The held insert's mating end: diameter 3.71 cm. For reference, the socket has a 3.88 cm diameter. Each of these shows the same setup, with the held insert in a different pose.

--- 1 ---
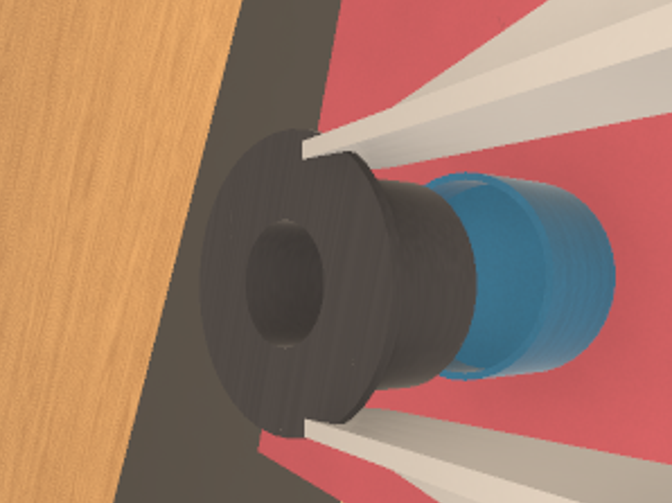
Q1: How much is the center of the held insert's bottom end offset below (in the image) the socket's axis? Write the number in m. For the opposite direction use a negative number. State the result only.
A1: 0.002
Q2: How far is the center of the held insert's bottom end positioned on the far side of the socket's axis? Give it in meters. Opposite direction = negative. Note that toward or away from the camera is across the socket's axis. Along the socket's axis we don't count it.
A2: -0.004
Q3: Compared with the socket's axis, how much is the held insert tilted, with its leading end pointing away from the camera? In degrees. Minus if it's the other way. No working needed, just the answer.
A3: -5.8
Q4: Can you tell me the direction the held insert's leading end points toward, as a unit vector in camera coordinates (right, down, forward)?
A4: [0.81, 0.00, 0.59]

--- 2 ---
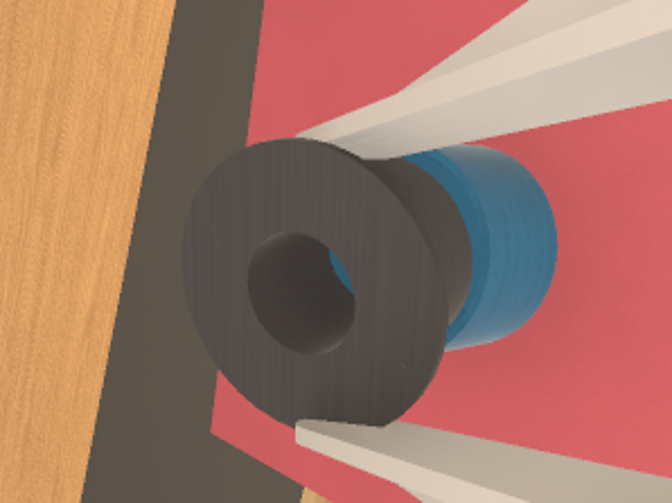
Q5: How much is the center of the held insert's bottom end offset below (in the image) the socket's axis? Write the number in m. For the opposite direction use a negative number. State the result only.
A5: 0.000
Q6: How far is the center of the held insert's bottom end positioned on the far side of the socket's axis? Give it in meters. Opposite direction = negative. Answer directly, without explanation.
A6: -0.003
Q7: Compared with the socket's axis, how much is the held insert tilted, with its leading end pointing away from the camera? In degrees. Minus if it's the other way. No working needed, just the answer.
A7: 7.8
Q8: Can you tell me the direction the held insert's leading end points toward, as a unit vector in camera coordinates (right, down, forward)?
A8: [0.60, -0.30, 0.74]

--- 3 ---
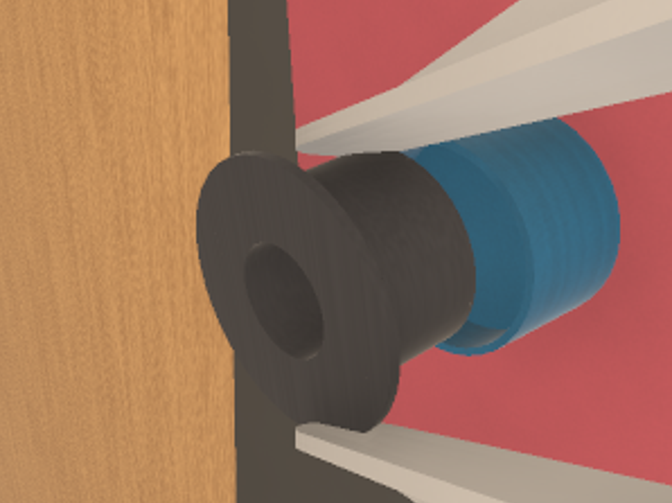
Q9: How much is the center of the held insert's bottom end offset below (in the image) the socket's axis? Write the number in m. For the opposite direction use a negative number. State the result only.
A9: -0.003
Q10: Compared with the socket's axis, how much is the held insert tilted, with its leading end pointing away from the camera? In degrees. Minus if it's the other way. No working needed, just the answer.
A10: -2.1
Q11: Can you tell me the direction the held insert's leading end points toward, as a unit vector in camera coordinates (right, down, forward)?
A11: [0.80, -0.37, 0.47]

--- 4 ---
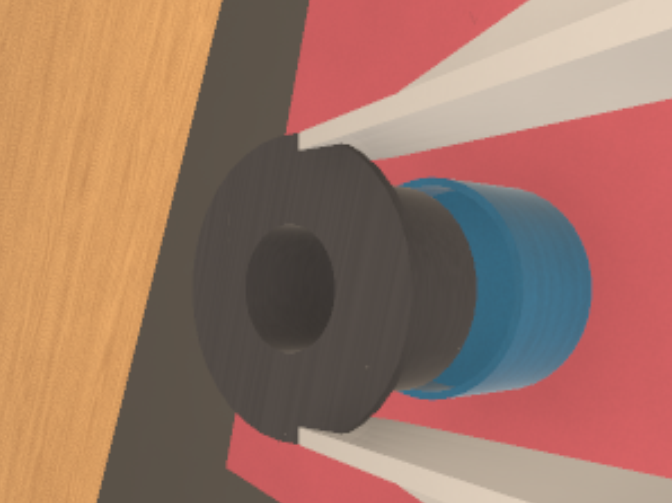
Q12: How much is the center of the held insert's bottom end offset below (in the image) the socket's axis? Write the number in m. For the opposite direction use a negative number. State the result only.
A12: 0.000
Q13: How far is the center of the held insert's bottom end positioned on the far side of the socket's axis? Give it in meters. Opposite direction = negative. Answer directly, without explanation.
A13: 0.000
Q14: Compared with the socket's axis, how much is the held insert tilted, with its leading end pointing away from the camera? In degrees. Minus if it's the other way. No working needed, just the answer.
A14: 0.0
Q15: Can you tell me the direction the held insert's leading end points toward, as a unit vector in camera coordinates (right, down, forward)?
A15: [0.75, 0.00, 0.66]

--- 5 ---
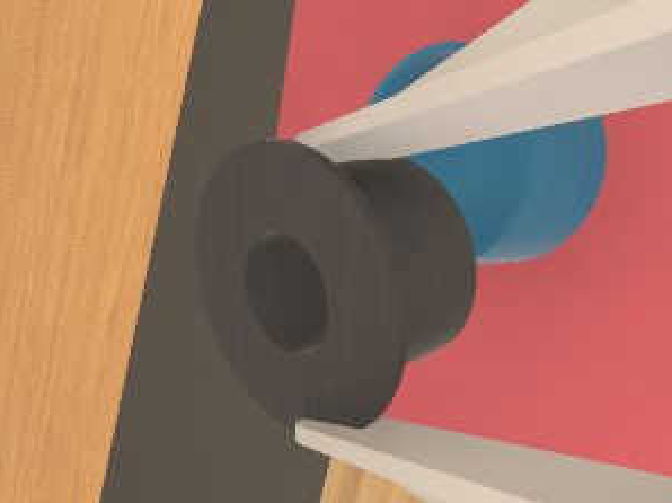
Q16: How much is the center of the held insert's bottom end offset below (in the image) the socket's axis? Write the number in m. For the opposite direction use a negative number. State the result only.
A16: 0.019
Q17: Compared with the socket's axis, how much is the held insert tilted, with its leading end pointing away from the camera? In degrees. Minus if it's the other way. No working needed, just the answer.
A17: -4.5
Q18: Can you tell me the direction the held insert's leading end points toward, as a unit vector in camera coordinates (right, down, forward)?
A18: [0.78, -0.26, 0.57]

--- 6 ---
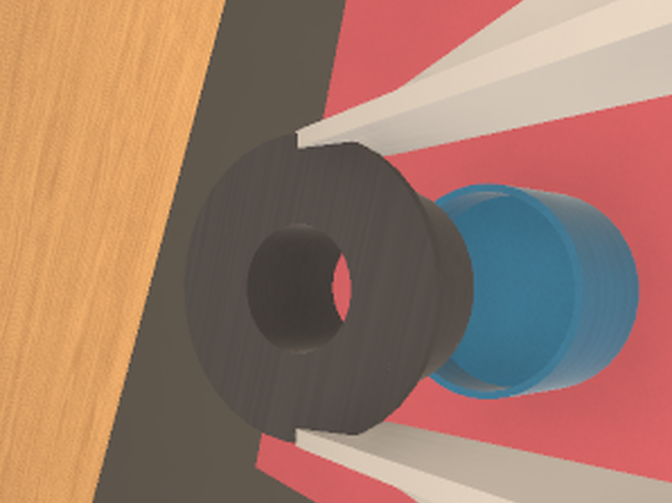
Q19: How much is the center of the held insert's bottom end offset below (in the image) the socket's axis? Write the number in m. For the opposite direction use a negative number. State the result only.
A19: -0.001
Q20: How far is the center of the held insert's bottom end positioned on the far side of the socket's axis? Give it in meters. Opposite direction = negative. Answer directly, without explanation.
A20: 0.007
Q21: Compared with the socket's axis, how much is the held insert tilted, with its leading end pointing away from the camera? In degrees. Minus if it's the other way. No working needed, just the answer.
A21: 6.2
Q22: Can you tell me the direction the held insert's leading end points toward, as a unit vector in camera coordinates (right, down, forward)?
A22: [0.64, -0.01, 0.77]

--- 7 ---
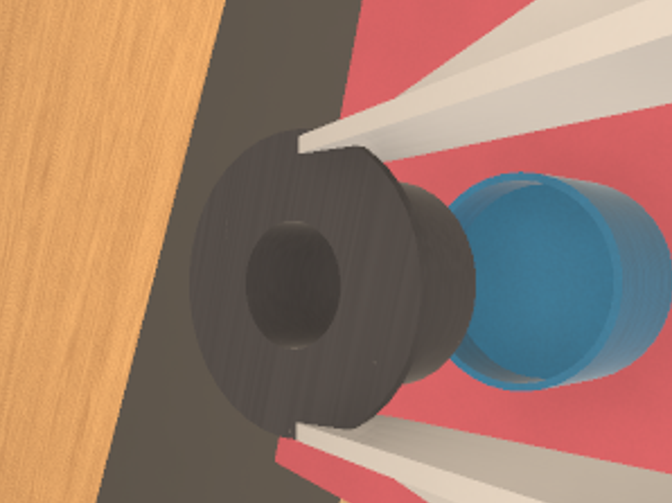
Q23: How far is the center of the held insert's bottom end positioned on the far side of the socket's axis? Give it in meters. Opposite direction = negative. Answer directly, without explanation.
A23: 0.012
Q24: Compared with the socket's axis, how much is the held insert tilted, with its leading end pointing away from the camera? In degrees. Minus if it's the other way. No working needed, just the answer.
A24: 0.0
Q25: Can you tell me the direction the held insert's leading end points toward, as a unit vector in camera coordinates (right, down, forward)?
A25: [0.71, -0.01, 0.70]

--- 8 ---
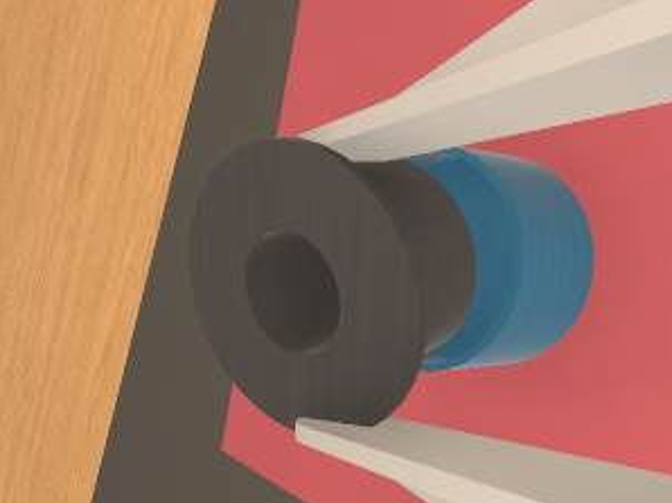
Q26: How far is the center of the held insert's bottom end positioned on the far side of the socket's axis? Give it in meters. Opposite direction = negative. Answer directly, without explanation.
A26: 0.003
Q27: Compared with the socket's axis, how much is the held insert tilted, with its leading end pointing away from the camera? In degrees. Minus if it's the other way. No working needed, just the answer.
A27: 2.1
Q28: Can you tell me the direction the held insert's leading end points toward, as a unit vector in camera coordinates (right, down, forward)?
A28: [0.71, -0.25, 0.66]
